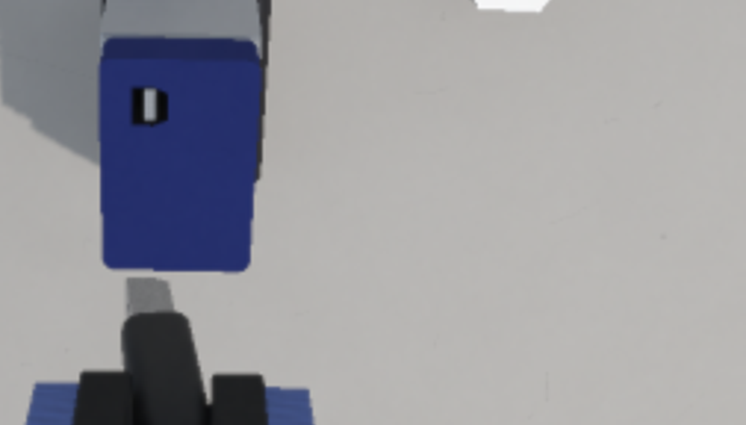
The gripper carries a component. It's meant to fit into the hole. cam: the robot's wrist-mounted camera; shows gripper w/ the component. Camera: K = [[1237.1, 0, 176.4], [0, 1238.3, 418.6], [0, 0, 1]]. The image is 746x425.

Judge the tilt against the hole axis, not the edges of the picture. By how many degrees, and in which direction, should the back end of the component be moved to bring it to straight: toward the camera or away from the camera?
6°, toward the camera
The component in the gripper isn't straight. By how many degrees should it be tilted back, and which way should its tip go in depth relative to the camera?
6°, tip away from the camera
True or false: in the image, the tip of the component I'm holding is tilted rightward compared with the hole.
False
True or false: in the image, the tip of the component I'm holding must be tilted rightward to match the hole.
True
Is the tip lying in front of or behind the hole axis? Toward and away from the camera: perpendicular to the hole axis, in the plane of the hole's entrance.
Behind
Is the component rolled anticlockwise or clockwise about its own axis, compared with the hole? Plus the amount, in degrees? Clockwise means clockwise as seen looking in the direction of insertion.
0°
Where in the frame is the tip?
(147, 295)
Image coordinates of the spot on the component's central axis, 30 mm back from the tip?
(169, 410)
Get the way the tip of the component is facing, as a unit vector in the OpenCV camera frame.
[-0.13, -0.66, 0.74]
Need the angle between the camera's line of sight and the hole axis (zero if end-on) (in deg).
21°
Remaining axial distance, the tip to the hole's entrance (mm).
62.1 mm
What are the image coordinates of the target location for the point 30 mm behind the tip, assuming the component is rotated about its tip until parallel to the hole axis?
(140, 394)
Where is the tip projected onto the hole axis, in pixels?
(137, 246)
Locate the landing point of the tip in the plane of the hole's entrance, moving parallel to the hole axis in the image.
(156, 149)
